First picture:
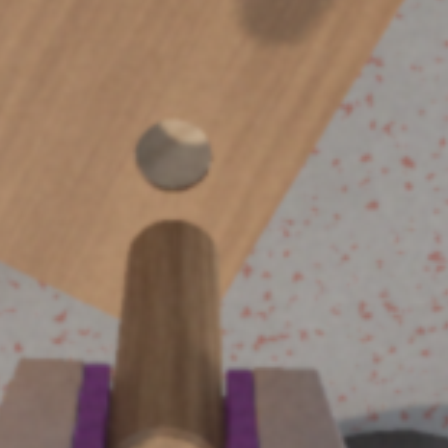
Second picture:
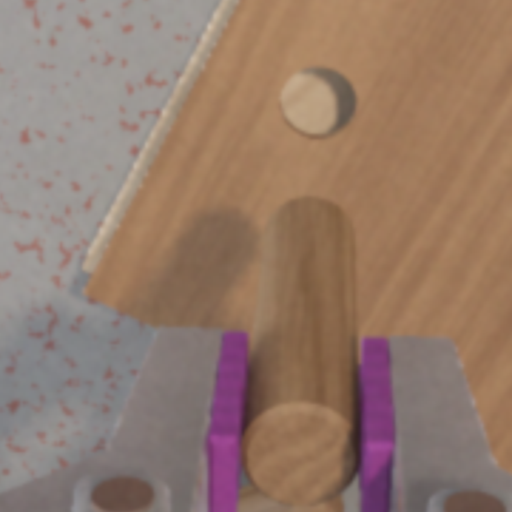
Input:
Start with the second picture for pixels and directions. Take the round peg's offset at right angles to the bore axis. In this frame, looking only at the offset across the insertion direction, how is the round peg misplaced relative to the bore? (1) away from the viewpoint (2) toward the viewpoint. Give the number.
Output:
1
